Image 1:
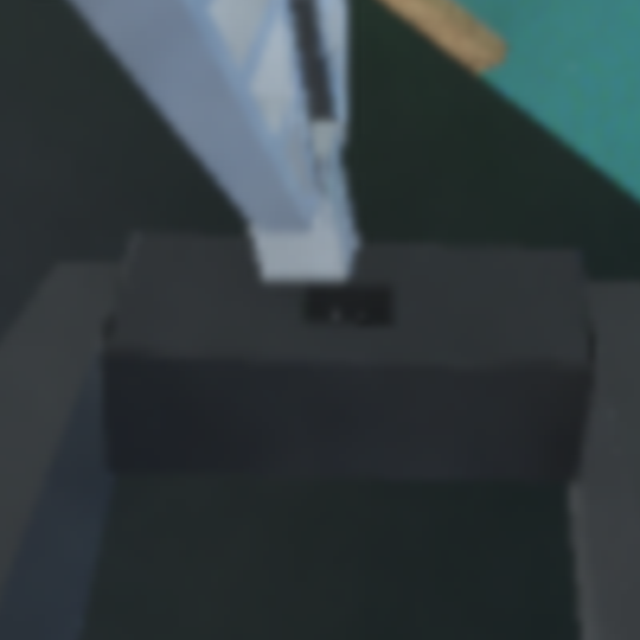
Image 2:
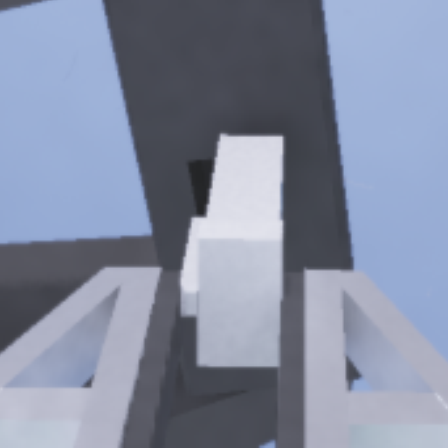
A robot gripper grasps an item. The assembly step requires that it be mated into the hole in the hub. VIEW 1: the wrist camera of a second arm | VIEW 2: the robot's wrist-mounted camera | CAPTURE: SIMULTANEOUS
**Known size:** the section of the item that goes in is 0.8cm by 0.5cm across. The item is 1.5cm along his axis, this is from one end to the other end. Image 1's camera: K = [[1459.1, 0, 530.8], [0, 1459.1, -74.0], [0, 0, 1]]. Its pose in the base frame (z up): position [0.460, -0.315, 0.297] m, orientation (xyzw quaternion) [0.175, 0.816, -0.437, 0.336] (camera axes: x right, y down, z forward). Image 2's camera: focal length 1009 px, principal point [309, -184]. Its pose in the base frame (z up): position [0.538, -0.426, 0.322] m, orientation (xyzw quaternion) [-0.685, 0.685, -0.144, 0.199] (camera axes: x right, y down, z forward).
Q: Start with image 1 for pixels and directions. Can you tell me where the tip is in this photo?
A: [310, 262]
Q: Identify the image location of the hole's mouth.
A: [349, 303]
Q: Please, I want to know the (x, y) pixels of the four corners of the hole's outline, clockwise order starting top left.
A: [307, 281], [394, 284], [393, 326], [302, 322]
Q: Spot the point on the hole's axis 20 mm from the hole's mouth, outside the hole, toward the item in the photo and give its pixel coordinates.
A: [359, 138]
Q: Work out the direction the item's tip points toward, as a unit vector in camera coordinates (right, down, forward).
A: [0.09, 0.87, 0.49]
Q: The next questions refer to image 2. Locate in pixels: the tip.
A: [251, 179]
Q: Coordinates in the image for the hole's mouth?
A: [227, 198]
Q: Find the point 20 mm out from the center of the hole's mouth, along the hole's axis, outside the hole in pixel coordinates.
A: [212, 417]
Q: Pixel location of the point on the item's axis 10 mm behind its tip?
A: [244, 256]
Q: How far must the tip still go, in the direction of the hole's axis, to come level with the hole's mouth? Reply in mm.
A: 2.6 mm
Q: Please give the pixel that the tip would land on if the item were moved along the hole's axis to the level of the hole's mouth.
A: [252, 157]
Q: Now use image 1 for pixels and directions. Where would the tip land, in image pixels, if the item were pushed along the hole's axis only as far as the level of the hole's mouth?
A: [310, 282]
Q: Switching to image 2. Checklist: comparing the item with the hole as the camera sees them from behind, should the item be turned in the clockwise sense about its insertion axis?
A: No
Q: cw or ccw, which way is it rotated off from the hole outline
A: cw
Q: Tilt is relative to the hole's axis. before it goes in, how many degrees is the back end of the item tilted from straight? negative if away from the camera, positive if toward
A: +11°
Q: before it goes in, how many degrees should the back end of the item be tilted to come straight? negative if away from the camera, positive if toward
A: -11°
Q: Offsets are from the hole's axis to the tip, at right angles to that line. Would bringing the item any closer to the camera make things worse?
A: Yes
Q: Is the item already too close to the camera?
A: Yes
